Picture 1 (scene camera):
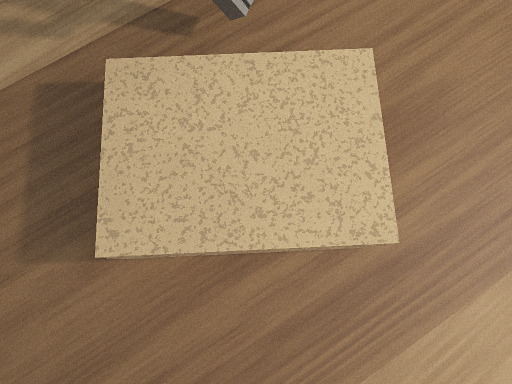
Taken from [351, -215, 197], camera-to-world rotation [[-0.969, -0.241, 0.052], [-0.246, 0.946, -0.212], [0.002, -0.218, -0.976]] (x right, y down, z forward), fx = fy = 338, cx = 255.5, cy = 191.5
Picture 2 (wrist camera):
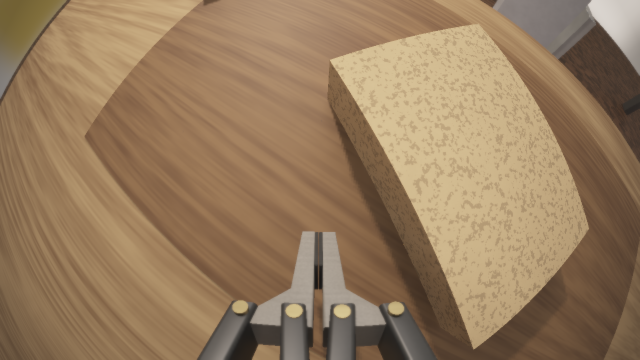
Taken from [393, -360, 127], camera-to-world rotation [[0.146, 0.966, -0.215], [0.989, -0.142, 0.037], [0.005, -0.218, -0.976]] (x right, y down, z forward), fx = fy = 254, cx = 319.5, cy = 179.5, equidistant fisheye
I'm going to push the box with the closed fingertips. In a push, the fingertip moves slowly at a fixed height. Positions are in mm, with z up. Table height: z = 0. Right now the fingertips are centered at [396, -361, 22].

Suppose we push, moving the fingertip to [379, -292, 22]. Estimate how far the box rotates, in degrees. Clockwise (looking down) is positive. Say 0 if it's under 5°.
0

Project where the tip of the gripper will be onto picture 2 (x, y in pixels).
[457, 179]

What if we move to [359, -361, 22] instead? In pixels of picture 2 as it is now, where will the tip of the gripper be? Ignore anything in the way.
[305, 156]

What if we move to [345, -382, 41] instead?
[244, 116]
